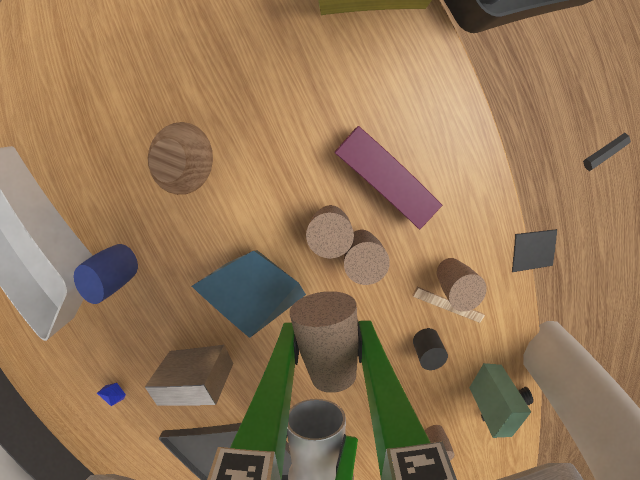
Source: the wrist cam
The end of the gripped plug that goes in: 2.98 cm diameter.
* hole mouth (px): (315, 418)
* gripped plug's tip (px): (333, 376)
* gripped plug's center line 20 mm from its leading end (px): (329, 348)
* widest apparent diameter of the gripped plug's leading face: 45 px
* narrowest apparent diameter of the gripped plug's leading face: 30 px
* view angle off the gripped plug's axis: 47°
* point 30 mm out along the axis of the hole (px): (313, 378)
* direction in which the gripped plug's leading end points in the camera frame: [0.14, 0.94, 0.31]
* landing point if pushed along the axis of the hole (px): (334, 406)
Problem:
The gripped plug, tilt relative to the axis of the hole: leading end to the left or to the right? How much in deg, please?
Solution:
6° right
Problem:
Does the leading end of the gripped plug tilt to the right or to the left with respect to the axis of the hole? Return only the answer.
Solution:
right
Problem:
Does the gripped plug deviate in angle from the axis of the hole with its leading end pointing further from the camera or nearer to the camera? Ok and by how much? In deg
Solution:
3° further
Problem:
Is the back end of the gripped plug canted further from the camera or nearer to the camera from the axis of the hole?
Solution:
nearer
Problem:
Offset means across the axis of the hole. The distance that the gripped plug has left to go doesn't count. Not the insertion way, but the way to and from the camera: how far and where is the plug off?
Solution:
9.1 mm too far from the camera
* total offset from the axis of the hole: 14.1 mm
